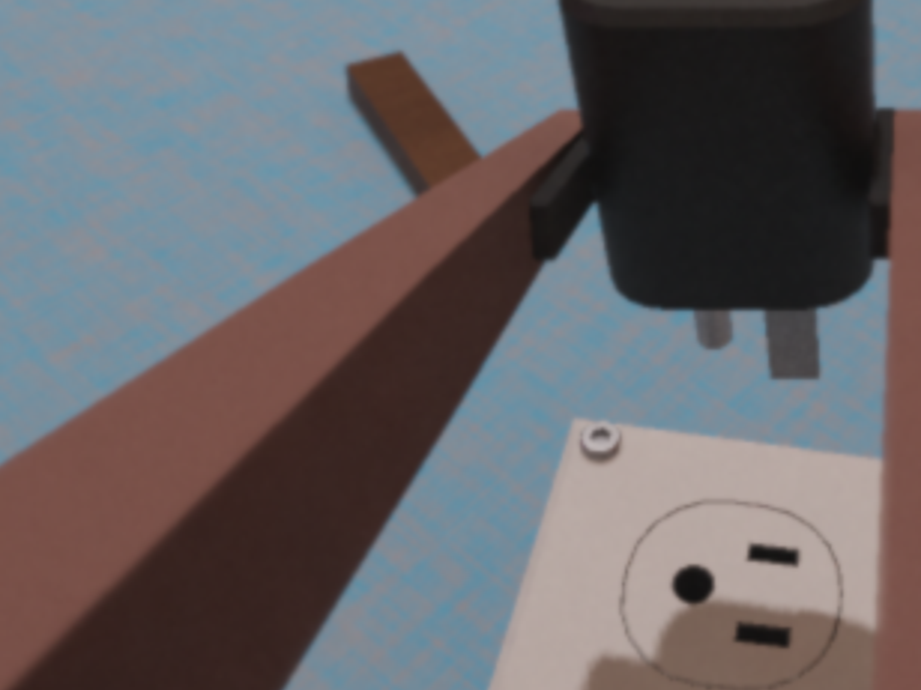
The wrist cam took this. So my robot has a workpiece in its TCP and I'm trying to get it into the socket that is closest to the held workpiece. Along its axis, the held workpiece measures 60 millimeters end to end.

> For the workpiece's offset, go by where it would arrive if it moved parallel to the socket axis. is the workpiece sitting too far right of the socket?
no
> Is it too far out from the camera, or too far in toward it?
Too far out from the camera, 8.2 mm.
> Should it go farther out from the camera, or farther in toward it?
Farther in toward the camera, 8.2 mm.
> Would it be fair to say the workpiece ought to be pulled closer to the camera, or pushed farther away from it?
pulled
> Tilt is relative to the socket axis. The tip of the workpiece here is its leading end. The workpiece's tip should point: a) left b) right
a
